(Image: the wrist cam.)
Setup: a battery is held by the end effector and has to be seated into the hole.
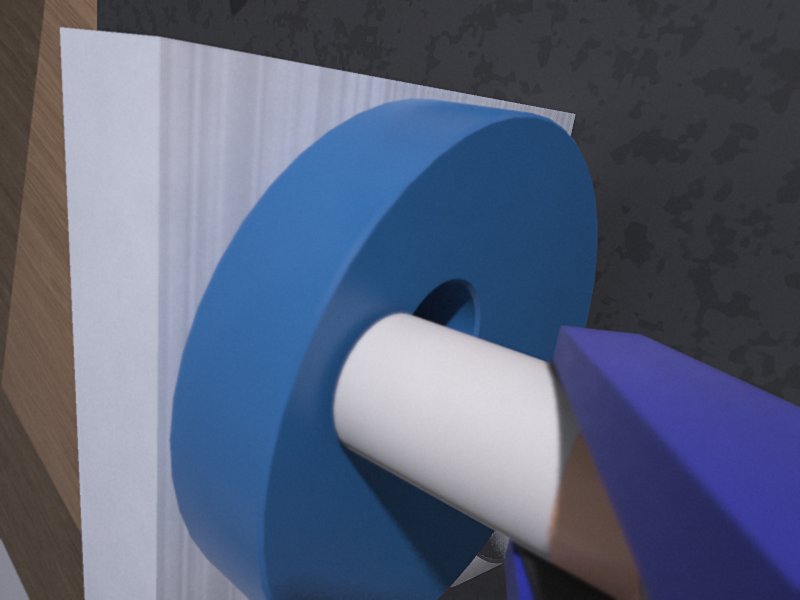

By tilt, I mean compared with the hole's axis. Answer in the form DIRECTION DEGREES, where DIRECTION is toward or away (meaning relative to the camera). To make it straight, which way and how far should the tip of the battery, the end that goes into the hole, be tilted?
toward 2
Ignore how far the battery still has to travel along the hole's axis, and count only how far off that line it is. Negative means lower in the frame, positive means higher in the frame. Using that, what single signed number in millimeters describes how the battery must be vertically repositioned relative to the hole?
+10.2 mm
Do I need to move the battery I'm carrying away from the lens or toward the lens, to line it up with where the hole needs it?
I need to move it away from the lens.
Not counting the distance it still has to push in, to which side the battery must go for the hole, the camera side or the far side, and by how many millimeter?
To the far side, 16.6 mm.
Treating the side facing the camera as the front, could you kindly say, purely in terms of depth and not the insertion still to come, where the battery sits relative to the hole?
In front of it
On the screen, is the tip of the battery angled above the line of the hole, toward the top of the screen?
No
